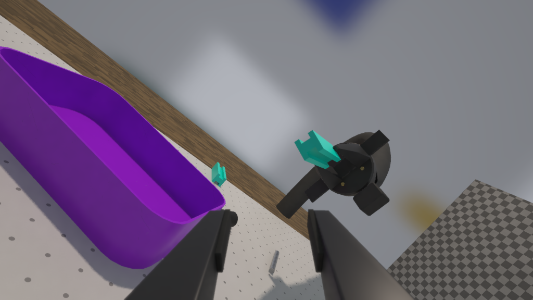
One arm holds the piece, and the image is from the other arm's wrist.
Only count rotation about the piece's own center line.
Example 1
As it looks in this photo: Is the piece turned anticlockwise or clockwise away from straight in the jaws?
clockwise

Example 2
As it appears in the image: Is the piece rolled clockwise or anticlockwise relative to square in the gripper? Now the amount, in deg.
clockwise, 9°
